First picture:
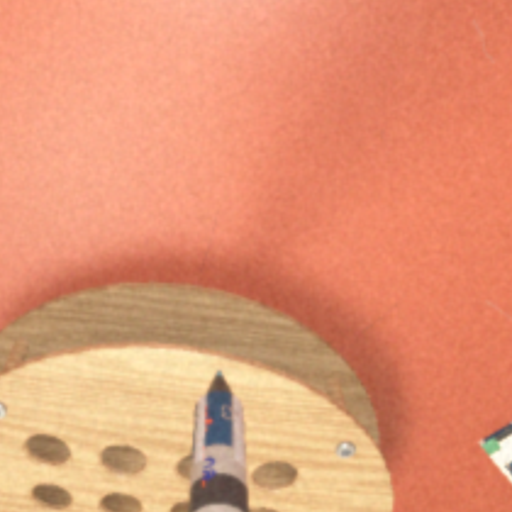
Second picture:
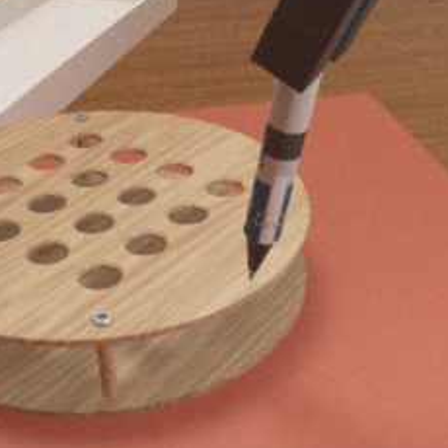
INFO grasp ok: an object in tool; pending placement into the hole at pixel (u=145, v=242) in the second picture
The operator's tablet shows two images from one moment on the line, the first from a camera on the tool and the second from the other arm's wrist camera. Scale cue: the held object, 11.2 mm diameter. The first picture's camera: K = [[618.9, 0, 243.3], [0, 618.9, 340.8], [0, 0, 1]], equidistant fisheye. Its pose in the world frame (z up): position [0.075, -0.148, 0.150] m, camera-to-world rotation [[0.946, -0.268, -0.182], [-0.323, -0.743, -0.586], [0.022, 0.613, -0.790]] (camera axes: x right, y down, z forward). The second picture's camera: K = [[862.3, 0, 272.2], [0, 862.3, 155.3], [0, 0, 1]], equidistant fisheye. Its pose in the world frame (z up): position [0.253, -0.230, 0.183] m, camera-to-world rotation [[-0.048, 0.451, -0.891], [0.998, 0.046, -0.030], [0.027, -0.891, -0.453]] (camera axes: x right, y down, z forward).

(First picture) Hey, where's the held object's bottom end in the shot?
[219, 371]
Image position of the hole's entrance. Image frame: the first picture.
[200, 471]
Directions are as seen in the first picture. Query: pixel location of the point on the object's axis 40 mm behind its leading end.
[218, 473]
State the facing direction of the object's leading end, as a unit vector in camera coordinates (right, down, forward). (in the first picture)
[-0.03, -0.46, 0.89]
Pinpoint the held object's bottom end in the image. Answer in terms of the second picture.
[250, 279]
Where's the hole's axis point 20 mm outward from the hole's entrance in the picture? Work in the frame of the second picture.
[142, 188]
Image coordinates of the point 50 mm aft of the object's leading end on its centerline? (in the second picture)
[283, 139]
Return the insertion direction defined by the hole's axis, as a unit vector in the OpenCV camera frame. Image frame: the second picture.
[-0.03, 0.89, 0.45]
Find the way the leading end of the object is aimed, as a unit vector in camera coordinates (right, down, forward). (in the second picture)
[-0.20, 0.84, 0.51]
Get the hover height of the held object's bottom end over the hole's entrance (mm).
1.4 mm
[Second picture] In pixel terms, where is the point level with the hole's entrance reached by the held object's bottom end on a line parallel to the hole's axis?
[250, 283]
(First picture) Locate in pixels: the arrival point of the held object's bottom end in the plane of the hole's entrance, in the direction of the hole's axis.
[219, 368]
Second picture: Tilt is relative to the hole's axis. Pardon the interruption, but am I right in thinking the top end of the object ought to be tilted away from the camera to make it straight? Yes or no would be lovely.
Yes
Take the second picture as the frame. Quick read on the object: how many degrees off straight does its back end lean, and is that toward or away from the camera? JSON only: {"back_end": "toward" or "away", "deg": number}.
{"back_end": "toward", "deg": 5}
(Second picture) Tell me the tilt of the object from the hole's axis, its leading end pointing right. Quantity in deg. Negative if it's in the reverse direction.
-9
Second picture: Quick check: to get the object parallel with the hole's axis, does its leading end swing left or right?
right
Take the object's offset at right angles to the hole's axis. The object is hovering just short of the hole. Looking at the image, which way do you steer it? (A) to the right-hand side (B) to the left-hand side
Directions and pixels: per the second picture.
B
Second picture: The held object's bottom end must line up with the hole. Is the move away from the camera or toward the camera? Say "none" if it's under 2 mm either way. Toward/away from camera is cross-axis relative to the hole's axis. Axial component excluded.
away
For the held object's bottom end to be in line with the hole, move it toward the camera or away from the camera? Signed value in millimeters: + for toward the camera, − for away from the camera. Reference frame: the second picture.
-24.1
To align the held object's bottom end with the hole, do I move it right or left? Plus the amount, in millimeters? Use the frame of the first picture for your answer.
left, 4.5 mm
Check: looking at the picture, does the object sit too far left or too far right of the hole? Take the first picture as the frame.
Too far right
